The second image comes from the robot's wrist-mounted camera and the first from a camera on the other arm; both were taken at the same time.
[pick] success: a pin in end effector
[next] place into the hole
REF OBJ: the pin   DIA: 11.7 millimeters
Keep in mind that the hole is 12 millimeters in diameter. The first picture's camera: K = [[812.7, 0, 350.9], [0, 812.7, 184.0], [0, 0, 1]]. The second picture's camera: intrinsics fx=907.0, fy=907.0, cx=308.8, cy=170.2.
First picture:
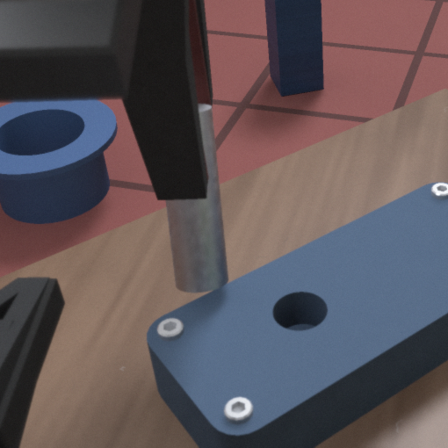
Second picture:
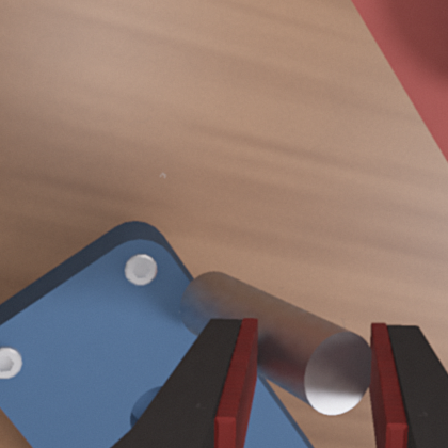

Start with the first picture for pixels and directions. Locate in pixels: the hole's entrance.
(300, 310)

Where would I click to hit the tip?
(202, 282)

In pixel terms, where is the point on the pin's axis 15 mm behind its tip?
(195, 218)

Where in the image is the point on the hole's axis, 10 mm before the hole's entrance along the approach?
(298, 276)

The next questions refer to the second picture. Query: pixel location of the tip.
(210, 304)

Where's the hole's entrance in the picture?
(164, 417)

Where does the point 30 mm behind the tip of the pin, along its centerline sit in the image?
(304, 354)

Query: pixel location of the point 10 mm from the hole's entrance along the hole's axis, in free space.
(169, 442)

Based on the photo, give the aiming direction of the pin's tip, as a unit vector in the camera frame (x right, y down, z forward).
[-0.55, -0.12, 0.83]

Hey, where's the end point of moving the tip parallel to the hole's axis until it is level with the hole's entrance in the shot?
(208, 299)

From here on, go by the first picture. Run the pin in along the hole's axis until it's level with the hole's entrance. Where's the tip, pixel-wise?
(203, 292)

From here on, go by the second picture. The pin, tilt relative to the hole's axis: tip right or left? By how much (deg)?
Left, 19°

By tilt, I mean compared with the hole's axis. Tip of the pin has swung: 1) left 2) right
1

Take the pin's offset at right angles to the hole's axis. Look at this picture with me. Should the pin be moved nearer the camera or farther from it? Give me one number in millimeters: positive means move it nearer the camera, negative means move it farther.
-19 mm

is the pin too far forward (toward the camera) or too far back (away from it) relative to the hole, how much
too far forward, 19 mm

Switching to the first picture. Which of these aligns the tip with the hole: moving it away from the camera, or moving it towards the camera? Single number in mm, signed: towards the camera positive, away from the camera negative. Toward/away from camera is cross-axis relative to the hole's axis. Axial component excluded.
+10

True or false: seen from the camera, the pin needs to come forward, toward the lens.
True
